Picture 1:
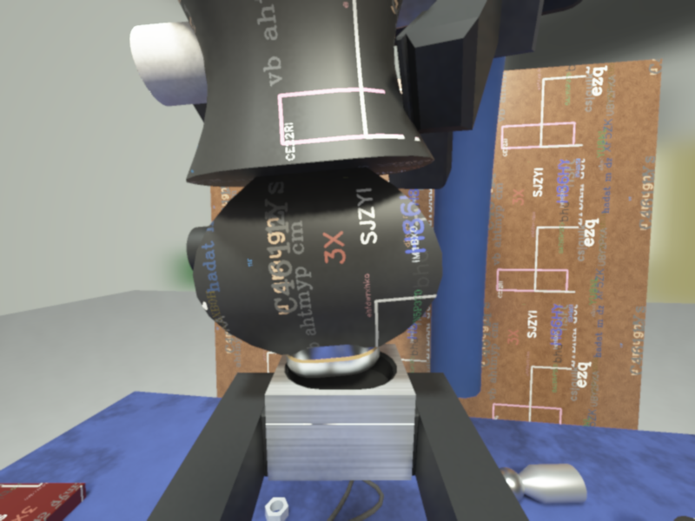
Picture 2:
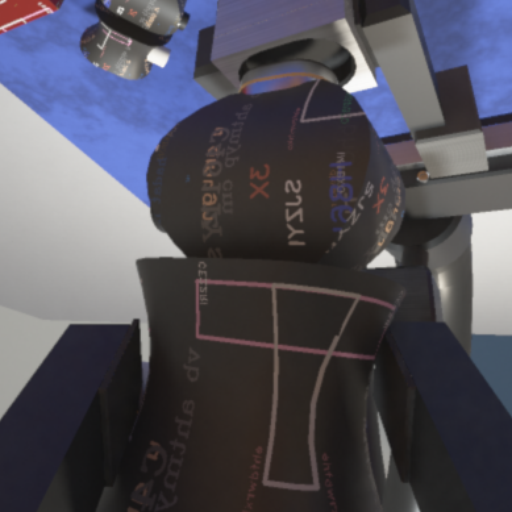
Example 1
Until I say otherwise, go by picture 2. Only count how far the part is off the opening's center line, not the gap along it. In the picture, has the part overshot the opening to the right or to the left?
It has overshot to the left.
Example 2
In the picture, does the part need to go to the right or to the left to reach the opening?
It needs to go to the right.
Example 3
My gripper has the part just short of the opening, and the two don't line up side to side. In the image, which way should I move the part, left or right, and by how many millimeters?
Right, 1.9 mm
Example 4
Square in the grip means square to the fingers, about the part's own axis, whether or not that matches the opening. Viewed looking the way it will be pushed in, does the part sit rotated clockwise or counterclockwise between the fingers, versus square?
counterclockwise
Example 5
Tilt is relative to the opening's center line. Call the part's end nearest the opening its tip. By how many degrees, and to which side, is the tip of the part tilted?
4° to the right
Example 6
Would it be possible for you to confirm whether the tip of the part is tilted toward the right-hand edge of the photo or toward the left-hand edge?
It is tilted toward the right-hand edge.
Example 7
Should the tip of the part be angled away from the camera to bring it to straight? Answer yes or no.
yes
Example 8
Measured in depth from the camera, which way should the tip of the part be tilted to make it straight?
Away from the camera
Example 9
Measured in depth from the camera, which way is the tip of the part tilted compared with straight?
Toward the camera
